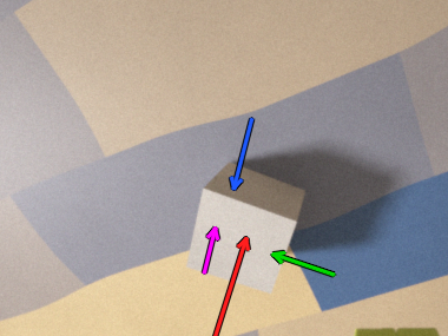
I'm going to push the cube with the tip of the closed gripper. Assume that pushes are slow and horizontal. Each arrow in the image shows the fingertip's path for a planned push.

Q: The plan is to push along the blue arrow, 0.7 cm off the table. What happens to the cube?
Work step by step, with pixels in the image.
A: The push goes from [251, 119] to [234, 188].
In the image, it goes mostly down.
The center of mass is at [249, 226]. Projected to the push's height, it's at [254, 217].
The push's line passes left of the center of mass.
Pushing down, left of the center of mass, turns it counterclockwise.
Answer: It slides, and turns counterclockwise by about 20° (seen from above).
